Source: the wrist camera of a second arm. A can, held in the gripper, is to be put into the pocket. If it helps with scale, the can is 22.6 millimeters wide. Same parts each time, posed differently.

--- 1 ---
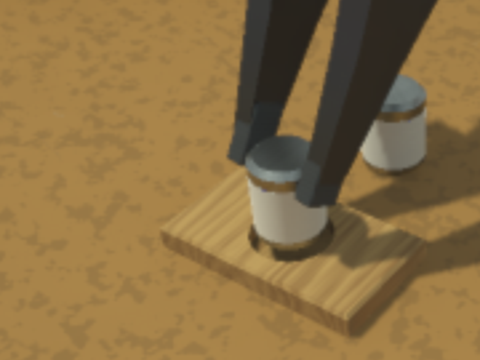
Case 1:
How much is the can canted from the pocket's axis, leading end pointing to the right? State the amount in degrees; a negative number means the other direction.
0

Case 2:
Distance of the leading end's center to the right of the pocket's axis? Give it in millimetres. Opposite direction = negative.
0.0

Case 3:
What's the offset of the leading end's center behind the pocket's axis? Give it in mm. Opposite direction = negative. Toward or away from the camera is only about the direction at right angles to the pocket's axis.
0.0

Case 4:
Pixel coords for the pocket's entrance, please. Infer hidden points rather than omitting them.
(291, 232)

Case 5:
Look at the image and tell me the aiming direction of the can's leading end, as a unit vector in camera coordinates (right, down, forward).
[0.00, 0.72, 0.69]

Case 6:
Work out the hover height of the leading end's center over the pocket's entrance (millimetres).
1.0

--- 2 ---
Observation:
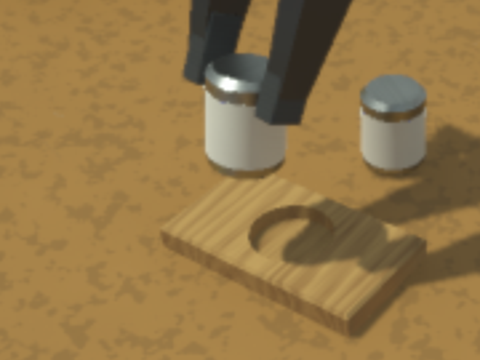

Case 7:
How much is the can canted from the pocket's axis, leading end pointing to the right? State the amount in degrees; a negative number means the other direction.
-8

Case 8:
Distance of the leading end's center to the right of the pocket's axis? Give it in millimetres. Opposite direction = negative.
-11.0

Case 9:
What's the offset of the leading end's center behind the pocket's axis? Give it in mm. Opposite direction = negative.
-3.1

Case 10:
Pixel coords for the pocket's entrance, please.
(291, 232)

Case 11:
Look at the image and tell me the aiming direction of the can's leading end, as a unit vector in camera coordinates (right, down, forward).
[-0.11, 0.80, 0.59]

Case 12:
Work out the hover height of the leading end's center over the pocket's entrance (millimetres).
30.8
